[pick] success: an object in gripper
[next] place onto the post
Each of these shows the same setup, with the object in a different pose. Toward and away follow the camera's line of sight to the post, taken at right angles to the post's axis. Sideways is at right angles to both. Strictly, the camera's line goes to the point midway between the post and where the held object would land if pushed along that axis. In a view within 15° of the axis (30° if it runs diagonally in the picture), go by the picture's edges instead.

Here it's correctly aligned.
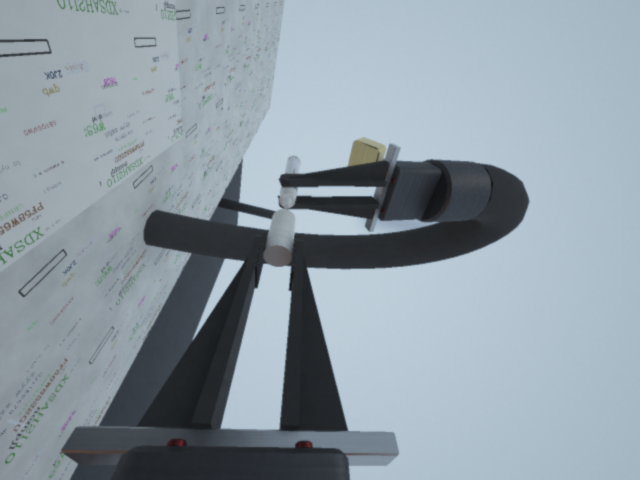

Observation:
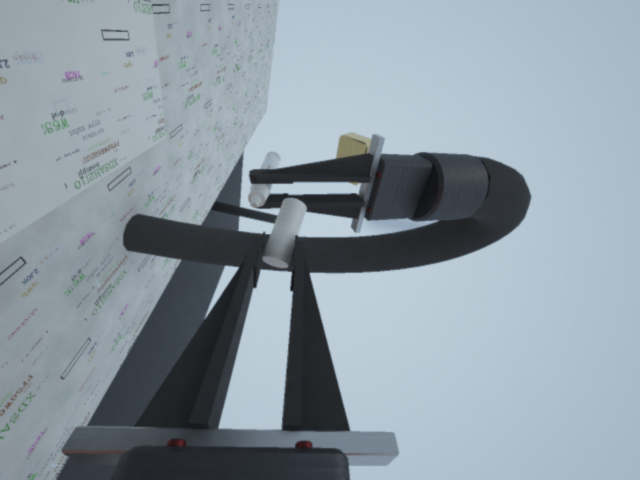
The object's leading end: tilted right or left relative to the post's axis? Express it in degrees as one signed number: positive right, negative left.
5.8

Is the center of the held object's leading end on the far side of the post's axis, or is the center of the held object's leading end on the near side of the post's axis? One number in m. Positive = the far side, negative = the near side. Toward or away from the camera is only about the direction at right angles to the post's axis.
-0.0111
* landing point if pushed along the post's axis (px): (295, 202)

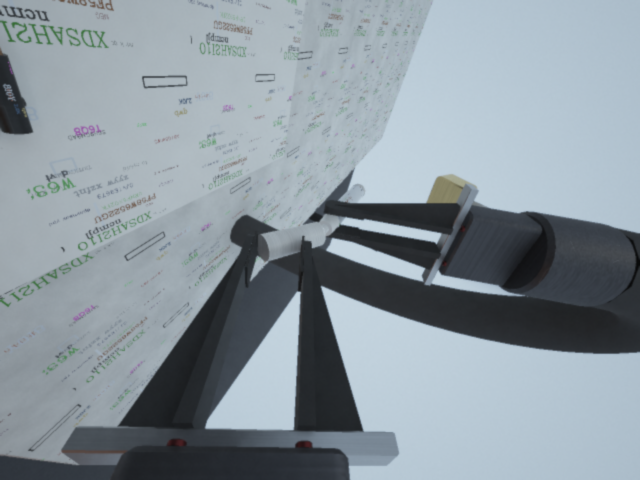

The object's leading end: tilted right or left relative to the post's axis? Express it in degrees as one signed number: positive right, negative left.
26.2

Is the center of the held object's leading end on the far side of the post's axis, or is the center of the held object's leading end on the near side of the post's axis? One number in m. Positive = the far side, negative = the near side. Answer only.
-0.0050
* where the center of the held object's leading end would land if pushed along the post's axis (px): (322, 229)

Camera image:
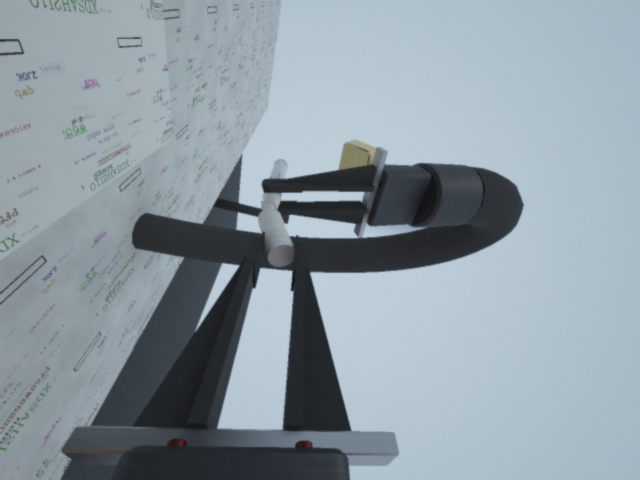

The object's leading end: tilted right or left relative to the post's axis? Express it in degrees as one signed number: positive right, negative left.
-17.0

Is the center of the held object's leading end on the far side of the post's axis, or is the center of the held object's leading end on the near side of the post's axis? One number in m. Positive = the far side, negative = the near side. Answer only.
-0.0027
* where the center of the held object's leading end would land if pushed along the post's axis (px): (271, 211)

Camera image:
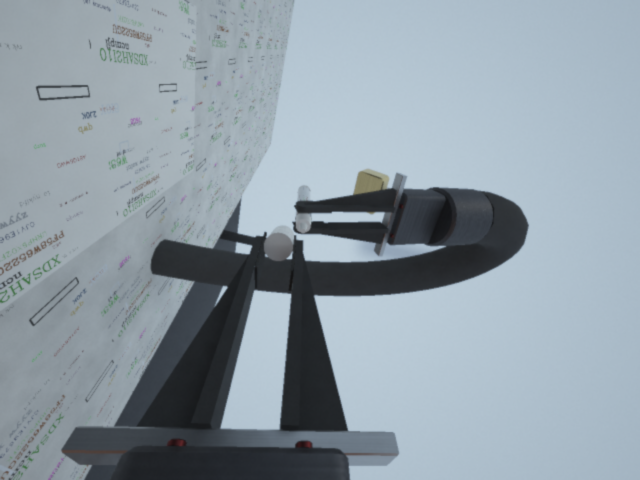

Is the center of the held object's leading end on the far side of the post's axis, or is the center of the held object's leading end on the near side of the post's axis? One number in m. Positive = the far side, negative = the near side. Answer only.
-0.0029
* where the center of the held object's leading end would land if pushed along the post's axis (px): (284, 225)

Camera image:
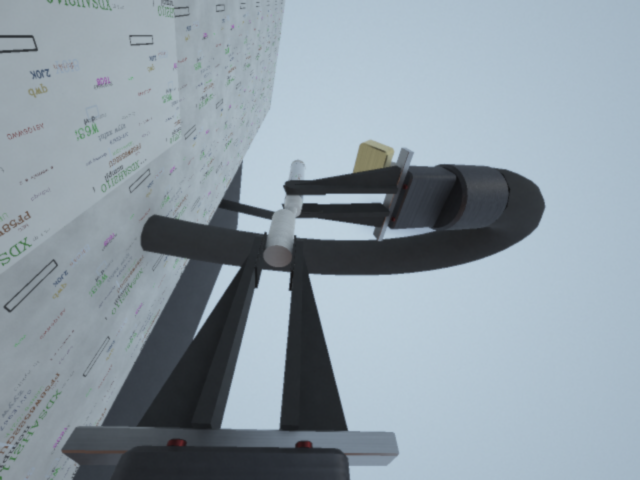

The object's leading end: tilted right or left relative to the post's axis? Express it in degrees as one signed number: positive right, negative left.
0.0

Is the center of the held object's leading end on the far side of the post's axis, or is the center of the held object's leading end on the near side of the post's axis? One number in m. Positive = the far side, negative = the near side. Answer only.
0.0023
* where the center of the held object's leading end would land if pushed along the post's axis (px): (284, 218)

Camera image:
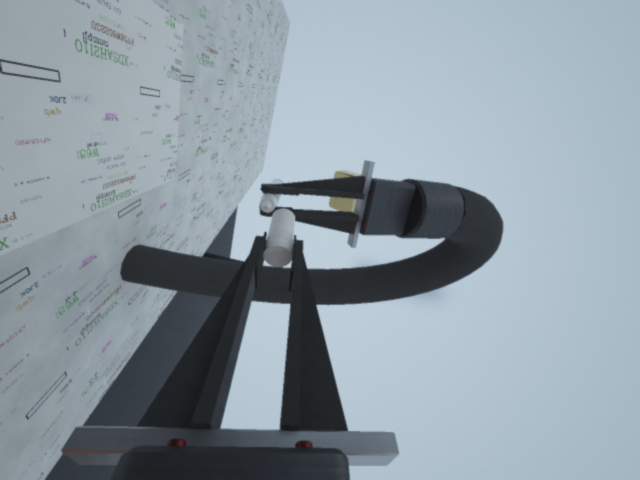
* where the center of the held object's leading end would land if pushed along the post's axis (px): (285, 210)

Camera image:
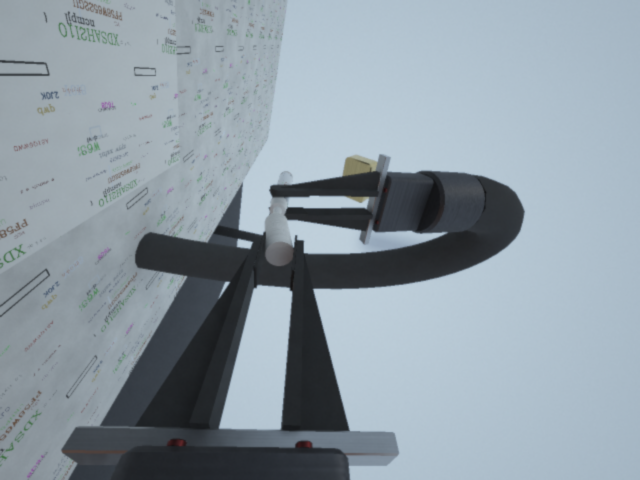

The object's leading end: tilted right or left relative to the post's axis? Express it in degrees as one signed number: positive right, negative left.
-8.7

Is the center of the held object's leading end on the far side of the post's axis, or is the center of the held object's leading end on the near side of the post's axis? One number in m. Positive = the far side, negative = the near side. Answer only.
0.0009
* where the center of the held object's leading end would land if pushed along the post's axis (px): (277, 216)
